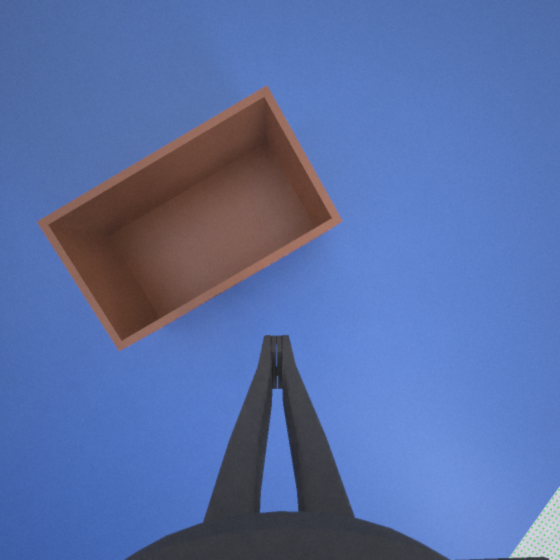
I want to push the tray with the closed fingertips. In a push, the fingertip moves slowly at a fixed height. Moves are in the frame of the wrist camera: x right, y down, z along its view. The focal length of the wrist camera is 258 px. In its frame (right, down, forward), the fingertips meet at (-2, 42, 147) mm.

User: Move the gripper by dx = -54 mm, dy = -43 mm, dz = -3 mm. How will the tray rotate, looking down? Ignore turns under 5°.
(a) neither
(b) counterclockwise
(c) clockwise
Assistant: c
